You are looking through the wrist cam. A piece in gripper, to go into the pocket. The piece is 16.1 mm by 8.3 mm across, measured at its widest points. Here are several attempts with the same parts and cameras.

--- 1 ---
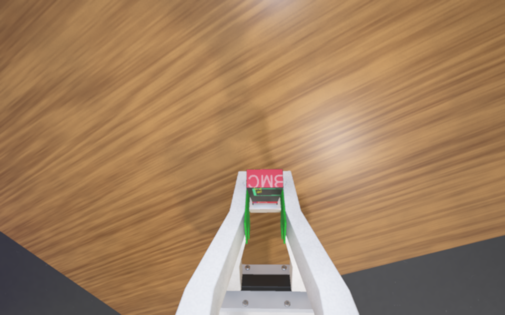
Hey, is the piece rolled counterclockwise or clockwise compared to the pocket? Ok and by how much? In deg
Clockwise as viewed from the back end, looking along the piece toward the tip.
0 degrees

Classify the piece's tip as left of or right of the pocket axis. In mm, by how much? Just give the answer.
0 mm

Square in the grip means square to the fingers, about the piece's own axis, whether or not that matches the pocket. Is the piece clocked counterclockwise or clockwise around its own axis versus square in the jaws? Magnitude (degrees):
0 degrees

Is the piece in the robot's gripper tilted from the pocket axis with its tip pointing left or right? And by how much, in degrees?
0 degrees

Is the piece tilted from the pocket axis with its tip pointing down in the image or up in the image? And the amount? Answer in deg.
0 degrees

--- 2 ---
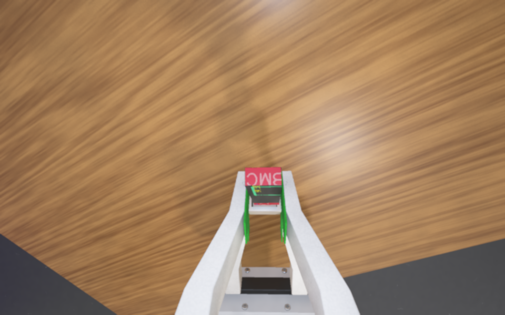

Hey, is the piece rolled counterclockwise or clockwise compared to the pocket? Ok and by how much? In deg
0 degrees

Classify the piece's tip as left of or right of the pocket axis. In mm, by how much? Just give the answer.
2 mm right

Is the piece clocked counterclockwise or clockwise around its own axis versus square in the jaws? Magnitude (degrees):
0 degrees

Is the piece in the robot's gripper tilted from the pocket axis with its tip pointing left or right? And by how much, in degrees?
1 degree right

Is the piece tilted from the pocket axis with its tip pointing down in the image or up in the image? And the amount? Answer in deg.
2 degrees down

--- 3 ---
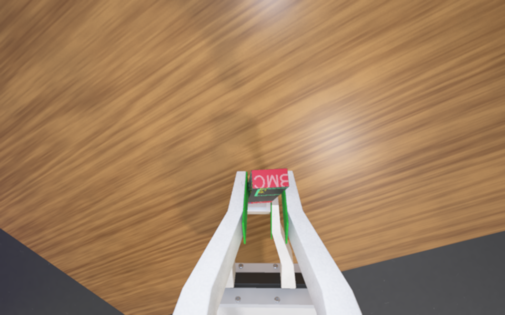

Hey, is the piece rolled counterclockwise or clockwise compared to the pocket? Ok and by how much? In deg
4 degrees counterclockwise

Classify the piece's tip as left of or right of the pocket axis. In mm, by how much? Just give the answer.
3 mm right

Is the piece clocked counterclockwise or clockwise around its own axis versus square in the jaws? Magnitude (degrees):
4 degrees counterclockwise

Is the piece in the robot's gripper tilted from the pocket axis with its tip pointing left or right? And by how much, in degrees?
6 degrees left

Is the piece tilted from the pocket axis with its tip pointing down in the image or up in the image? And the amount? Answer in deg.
0 degrees

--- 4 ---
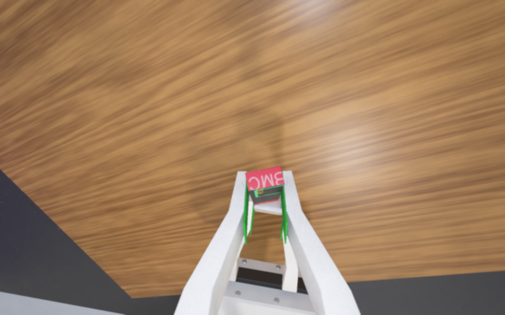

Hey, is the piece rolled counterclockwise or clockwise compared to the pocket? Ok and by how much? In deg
19 degrees counterclockwise

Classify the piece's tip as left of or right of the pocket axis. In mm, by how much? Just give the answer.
4 mm left

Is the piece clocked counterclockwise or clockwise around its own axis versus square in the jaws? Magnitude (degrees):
11 degrees counterclockwise

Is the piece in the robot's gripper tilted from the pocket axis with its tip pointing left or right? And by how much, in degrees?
0 degrees

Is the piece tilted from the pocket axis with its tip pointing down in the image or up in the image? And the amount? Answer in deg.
0 degrees

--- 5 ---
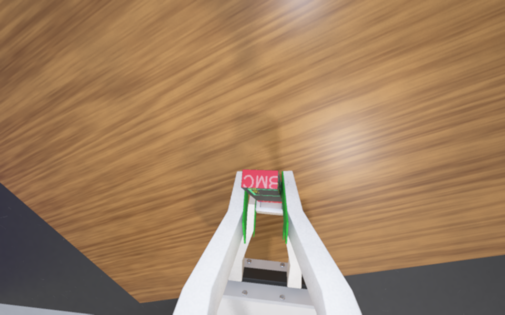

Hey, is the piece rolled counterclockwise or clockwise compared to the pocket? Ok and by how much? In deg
2 degrees counterclockwise

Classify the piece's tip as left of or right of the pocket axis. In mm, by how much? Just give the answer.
1 mm left

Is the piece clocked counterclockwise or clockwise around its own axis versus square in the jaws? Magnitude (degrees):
4 degrees clockwise

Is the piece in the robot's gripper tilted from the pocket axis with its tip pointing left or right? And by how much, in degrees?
6 degrees right

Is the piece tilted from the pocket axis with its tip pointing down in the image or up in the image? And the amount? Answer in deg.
1 degree down

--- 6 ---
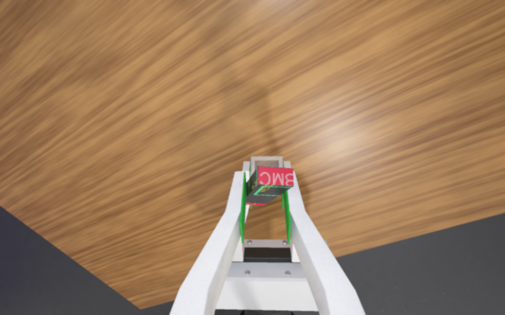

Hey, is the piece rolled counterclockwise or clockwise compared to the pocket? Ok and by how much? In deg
1 degree clockwise

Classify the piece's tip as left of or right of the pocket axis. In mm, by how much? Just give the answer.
10 mm left

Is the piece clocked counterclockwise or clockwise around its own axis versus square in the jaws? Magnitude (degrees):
1 degree clockwise

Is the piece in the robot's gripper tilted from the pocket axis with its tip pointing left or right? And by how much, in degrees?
13 degrees left

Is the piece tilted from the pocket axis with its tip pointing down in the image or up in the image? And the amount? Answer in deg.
2 degrees down

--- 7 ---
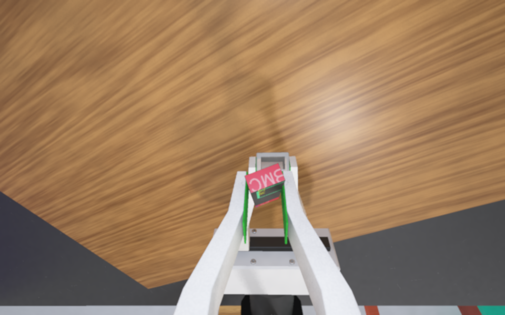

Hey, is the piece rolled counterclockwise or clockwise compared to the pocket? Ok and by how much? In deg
21 degrees counterclockwise

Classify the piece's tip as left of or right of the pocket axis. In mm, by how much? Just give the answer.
6 mm left

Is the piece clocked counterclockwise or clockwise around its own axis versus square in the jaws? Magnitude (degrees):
21 degrees counterclockwise

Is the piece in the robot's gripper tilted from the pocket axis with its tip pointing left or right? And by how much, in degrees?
0 degrees

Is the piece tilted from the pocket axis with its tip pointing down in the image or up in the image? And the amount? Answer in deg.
5 degrees down

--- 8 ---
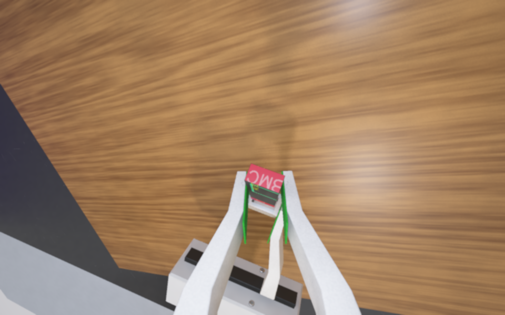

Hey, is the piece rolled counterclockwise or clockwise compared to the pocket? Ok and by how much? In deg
0 degrees

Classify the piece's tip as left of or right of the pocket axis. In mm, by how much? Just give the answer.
0 mm

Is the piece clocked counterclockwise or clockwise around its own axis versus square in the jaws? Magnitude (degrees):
21 degrees clockwise

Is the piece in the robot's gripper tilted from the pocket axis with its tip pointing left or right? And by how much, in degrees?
0 degrees

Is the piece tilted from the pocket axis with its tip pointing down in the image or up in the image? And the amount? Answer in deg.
0 degrees
